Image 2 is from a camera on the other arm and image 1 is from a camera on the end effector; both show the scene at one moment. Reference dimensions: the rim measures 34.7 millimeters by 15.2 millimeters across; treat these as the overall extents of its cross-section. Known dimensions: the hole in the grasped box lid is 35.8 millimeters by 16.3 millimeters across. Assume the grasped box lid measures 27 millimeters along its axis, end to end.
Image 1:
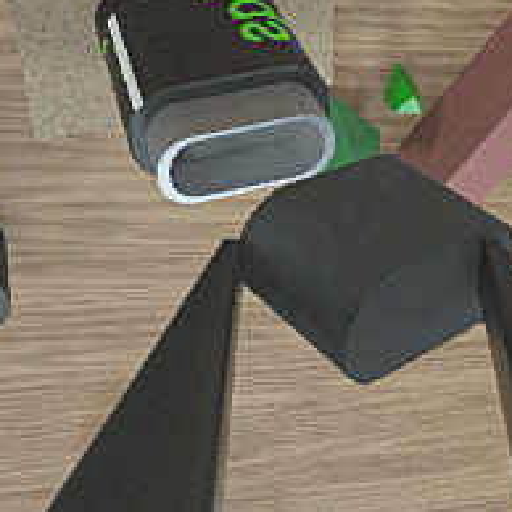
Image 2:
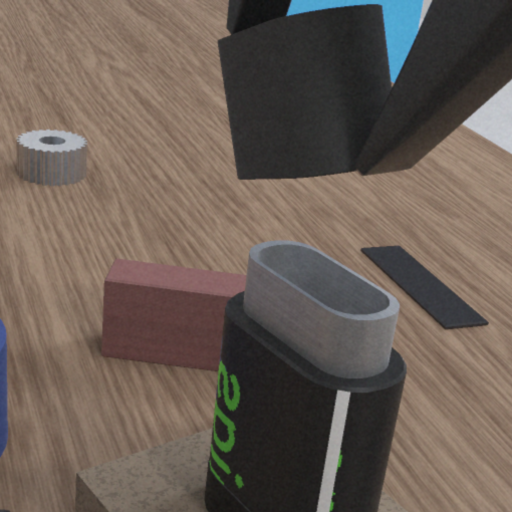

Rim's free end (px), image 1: (249, 158)
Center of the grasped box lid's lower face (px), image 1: (326, 218)
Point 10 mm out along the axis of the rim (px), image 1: (263, 191)
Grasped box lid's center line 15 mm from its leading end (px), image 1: (385, 262)
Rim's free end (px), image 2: (321, 277)
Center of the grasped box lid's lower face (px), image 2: (314, 170)
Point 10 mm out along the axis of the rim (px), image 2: (329, 228)
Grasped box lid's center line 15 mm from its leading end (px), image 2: (303, 89)
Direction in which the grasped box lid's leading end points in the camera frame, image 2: [0.15, 0.97, 0.17]
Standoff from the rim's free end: 17.5 mm
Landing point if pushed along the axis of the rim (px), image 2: (302, 255)
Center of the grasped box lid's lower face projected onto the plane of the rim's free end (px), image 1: (296, 161)
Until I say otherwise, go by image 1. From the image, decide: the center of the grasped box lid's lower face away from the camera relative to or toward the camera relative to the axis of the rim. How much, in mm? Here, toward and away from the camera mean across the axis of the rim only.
5.8 mm away
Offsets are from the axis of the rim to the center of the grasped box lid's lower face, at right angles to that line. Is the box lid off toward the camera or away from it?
away
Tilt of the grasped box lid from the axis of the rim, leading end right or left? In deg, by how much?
21° left
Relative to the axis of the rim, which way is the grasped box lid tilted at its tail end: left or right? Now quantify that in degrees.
21° right
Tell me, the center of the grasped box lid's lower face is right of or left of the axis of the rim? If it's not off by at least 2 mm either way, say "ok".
Right
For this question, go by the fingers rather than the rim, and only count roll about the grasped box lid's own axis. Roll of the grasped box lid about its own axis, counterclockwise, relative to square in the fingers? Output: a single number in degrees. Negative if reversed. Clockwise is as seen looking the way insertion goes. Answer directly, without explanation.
-10
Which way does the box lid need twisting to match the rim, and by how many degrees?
Counterclockwise, 11°
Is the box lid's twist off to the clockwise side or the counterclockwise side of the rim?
clockwise
